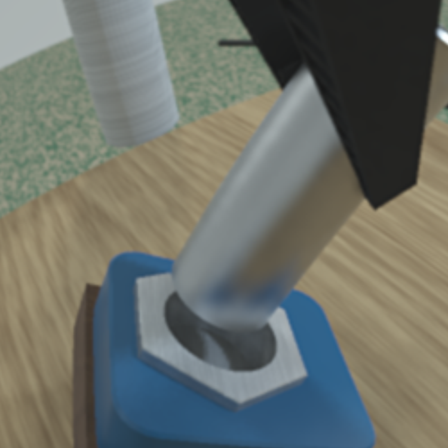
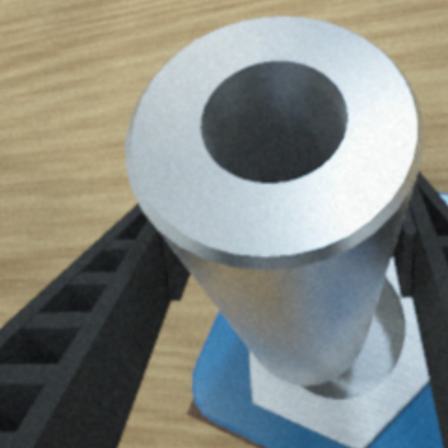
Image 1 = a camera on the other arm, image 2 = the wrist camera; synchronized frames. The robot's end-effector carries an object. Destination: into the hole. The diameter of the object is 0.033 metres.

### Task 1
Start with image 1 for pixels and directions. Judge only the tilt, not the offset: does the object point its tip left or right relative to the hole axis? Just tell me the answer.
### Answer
Left

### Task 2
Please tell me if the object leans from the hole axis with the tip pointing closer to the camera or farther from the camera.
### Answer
Farther

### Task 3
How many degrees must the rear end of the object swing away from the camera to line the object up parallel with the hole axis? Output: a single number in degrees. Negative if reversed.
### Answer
+3

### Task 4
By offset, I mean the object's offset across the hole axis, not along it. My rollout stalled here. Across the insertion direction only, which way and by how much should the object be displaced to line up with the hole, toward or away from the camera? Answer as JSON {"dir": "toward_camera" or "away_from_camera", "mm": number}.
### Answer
{"dir": "toward_camera", "mm": 5.9}

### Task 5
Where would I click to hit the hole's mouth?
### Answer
(221, 326)

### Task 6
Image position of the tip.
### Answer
(222, 289)

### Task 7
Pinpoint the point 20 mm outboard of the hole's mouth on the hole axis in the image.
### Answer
(249, 273)

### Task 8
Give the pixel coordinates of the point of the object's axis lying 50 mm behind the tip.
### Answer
(317, 155)

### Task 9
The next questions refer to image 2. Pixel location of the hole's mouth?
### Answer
(338, 322)

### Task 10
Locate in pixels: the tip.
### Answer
(307, 313)

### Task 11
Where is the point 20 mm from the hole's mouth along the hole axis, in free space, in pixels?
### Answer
(331, 307)

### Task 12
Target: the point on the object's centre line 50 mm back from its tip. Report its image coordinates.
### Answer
(296, 250)

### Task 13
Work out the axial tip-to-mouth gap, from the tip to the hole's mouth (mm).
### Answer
7.6 mm

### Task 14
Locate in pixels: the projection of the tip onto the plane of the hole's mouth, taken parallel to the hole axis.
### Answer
(311, 319)

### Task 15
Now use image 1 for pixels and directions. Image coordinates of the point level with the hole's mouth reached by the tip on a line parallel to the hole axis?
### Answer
(212, 308)
